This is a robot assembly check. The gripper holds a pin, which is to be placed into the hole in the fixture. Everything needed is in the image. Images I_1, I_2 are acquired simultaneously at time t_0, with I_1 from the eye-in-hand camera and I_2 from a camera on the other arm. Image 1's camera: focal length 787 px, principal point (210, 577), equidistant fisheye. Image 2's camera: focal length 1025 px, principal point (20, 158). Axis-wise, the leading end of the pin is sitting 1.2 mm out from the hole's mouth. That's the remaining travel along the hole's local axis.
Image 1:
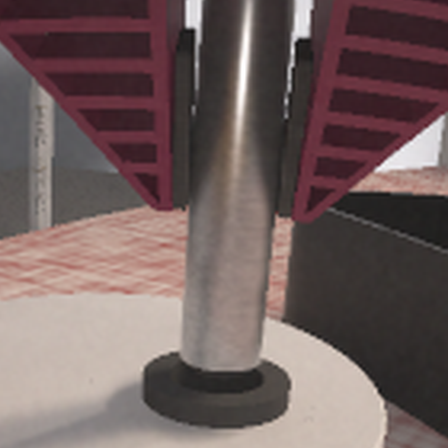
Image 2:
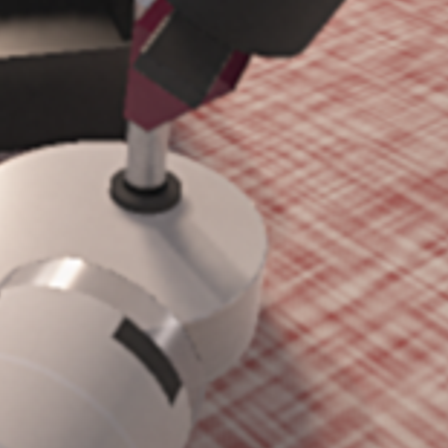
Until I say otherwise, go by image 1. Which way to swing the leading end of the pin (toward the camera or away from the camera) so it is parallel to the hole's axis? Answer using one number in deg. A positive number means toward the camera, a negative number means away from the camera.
+0.2

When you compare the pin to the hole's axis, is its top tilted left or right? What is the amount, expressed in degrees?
right, 0.1 deg

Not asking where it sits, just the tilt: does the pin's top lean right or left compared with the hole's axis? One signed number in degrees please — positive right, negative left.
+0.1

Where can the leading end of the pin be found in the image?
(219, 367)

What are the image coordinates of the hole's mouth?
(217, 374)

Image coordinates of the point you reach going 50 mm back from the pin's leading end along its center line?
(244, 61)

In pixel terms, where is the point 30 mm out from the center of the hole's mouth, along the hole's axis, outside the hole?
(231, 196)

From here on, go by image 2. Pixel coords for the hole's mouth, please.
(145, 184)

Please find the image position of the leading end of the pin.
(144, 180)

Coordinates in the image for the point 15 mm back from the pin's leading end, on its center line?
(147, 143)

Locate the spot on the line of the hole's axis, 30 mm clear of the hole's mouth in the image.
(150, 107)

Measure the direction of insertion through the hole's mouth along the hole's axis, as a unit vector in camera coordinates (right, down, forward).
[0.01, 0.84, 0.54]

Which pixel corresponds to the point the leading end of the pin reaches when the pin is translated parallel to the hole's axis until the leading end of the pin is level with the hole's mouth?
(144, 183)

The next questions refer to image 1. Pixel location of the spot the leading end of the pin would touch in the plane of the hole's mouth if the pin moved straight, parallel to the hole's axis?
(218, 374)
